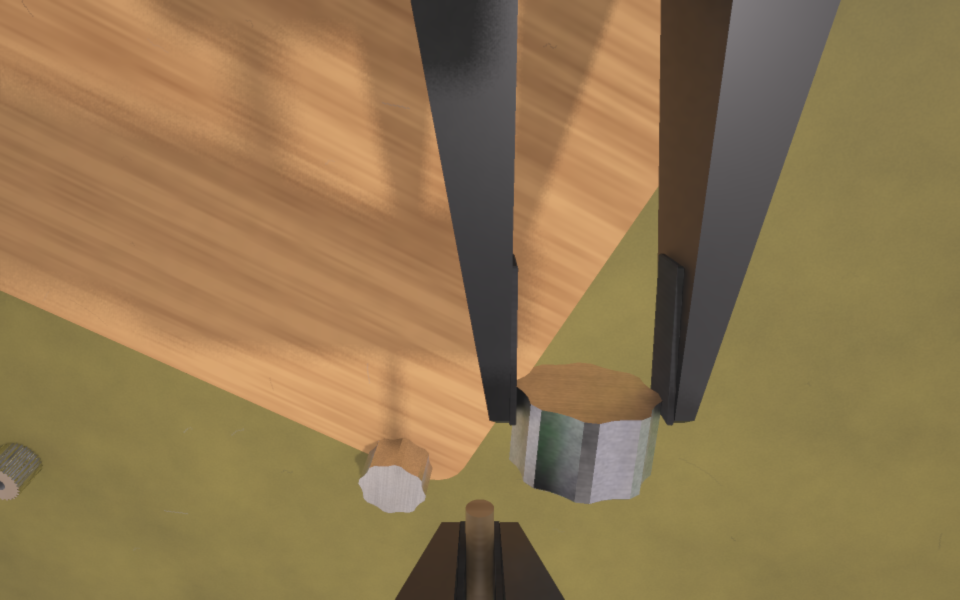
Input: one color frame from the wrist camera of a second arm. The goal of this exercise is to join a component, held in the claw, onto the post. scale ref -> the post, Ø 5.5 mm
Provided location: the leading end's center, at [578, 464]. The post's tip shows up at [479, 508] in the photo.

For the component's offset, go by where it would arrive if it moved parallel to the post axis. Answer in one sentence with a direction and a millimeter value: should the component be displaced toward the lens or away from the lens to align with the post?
It should be displaced 12 mm toward the lens.
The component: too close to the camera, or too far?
Too far
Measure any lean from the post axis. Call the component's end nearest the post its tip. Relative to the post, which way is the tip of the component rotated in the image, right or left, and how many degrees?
Left, 4 degrees
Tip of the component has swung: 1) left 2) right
1
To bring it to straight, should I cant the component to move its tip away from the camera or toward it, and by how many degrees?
Tip away from the camera, 4°
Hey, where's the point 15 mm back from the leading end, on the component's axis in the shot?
[587, 397]
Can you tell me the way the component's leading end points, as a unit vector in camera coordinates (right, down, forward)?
[-0.07, 0.95, 0.30]
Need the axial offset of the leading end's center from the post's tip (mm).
3 mm
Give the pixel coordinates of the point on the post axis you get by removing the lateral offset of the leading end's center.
[479, 495]
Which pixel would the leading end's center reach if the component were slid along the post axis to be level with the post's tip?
[578, 477]
